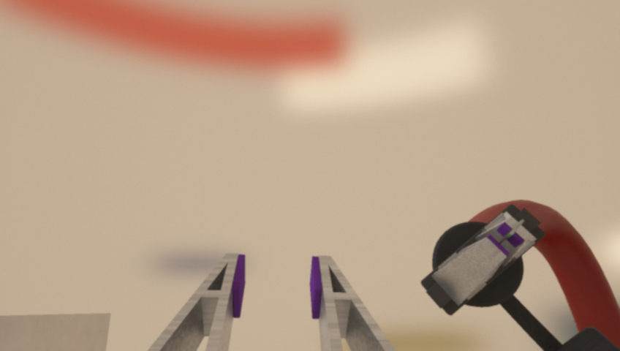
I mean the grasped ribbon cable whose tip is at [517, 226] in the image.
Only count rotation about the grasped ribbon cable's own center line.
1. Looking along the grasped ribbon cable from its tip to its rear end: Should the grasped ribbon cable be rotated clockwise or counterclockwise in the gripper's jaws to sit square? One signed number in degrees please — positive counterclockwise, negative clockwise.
-9

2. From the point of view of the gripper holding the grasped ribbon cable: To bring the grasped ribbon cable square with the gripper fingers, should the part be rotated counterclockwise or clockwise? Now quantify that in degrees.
9° counterclockwise
